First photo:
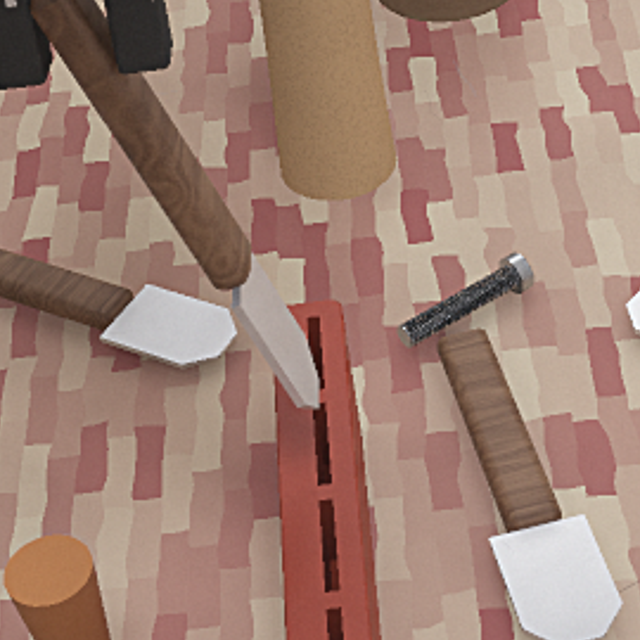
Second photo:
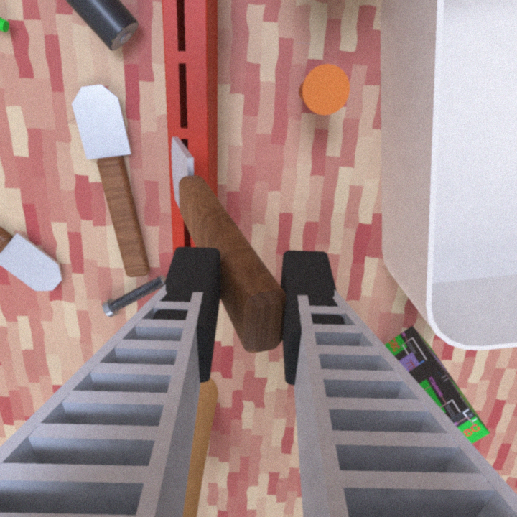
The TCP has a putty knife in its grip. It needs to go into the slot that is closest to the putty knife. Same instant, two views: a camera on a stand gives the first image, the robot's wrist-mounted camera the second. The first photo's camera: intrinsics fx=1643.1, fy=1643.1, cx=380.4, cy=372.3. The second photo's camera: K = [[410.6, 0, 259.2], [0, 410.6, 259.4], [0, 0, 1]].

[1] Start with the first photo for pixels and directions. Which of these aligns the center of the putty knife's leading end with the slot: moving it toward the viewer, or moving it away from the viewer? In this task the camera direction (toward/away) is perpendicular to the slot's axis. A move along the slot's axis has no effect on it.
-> away
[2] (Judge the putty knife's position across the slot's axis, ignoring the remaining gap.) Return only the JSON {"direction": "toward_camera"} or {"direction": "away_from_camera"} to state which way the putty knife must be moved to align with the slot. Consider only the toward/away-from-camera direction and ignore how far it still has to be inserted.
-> {"direction": "away_from_camera"}
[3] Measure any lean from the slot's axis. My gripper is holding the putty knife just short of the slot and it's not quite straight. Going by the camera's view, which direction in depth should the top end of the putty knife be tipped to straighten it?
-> Toward the camera
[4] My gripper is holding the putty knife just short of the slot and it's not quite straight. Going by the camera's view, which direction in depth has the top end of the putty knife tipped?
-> Away from the camera
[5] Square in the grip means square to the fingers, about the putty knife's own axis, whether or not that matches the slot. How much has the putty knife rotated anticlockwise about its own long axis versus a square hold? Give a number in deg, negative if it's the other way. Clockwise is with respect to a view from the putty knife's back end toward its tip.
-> -1.3
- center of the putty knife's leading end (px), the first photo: [316, 394]
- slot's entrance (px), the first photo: [321, 442]
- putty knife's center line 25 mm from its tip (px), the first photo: [267, 318]
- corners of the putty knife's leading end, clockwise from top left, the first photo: [314, 380], [318, 379], [319, 407], [315, 409]
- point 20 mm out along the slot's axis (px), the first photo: [311, 387]
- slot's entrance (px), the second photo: [185, 168]
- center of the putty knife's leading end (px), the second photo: [173, 163]
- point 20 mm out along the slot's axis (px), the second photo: [178, 175]
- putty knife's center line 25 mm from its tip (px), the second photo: [183, 182]
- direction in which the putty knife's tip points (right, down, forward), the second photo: [-0.34, -0.48, 0.81]
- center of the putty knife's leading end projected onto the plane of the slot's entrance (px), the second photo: [182, 156]
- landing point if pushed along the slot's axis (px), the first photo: [328, 459]
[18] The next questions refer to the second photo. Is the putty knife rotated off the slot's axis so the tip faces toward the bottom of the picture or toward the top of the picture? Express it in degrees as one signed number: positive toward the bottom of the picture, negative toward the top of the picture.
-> -7.9
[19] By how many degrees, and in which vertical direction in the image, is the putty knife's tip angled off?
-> 7.9° up
